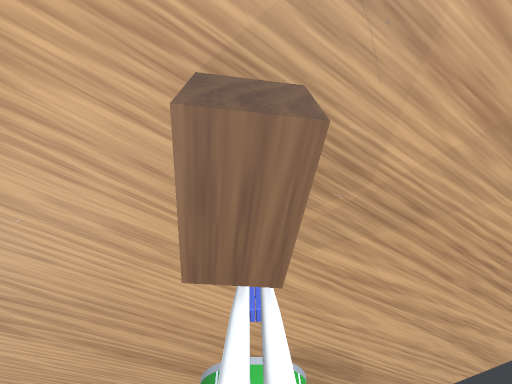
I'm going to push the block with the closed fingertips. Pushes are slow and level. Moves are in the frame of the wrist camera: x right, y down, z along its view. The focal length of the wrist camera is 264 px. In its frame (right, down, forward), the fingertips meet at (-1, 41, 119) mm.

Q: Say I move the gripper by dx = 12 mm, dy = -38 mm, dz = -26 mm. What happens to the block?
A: It slides, and turns counterclockwise by about 25° (seen from above).

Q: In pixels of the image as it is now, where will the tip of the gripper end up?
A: (289, 201)

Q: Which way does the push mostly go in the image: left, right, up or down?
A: up

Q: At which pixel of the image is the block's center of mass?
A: (241, 186)

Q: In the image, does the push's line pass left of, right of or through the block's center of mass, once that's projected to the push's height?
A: Right of it
